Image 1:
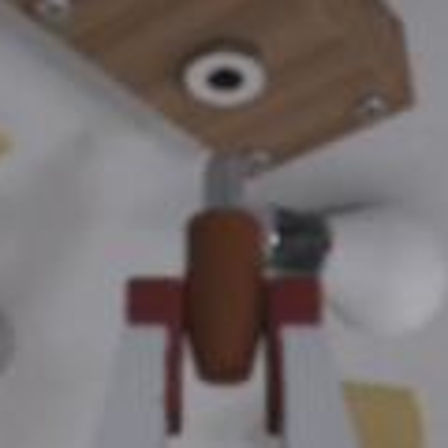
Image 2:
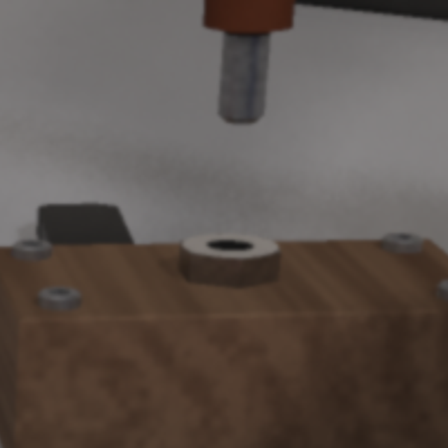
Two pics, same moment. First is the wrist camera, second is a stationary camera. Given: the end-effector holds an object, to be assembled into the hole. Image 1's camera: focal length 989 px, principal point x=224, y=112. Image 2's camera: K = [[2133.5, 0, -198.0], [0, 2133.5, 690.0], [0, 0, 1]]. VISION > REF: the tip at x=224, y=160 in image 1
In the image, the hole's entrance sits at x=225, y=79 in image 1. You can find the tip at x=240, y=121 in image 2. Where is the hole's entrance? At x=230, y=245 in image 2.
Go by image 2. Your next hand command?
It's lined up and straight, so push it straight in.
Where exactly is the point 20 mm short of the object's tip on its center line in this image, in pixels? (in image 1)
x=224, y=287
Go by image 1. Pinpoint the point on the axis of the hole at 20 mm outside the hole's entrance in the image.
x=225, y=190
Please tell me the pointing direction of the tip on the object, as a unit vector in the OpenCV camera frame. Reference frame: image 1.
[0.00, -0.79, 0.62]
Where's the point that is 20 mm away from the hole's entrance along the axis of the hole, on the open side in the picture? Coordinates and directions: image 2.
x=243, y=78
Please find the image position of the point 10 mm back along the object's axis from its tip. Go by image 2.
x=247, y=34
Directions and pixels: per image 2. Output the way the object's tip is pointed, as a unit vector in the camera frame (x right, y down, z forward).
[0.01, 0.90, 0.43]
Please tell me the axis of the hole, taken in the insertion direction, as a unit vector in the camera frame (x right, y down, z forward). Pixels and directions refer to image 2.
[0.01, 0.90, 0.43]
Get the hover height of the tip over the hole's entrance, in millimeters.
15.0
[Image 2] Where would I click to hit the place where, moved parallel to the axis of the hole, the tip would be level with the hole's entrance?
x=230, y=245
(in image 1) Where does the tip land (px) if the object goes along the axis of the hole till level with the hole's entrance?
x=224, y=79
